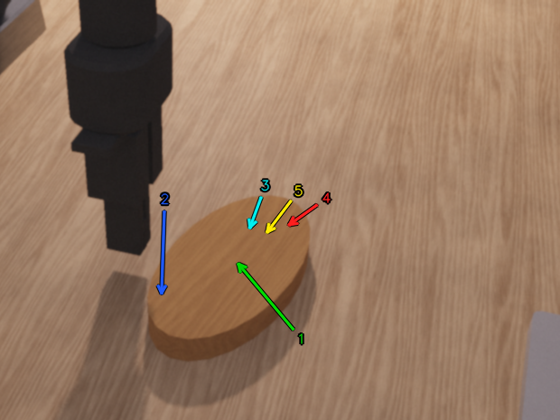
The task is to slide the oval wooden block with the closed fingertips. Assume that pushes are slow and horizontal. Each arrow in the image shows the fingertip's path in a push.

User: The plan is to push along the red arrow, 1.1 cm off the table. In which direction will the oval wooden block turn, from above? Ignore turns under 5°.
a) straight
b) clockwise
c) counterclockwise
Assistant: a
